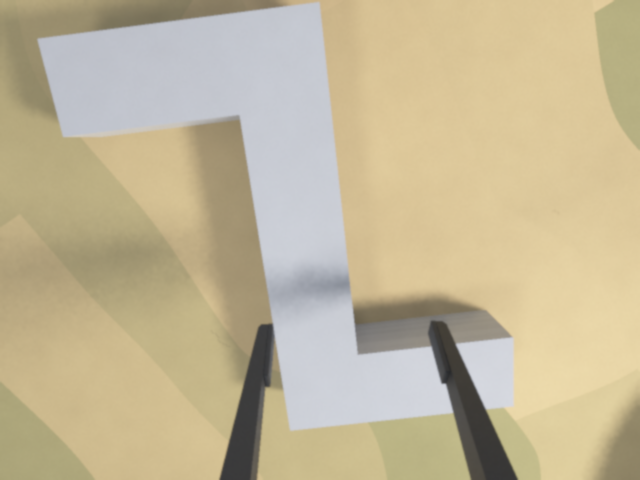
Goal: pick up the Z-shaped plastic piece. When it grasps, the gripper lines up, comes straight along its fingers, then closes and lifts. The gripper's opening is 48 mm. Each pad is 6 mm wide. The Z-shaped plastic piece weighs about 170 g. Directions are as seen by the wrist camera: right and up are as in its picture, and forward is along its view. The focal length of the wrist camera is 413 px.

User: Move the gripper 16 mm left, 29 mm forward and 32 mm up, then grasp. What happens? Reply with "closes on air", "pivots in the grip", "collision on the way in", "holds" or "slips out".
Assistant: holds

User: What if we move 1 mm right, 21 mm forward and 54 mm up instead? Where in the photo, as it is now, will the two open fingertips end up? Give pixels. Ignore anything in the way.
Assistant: (284, 167) and (417, 165)

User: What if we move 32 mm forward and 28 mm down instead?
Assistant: (283, 384) and (406, 382)
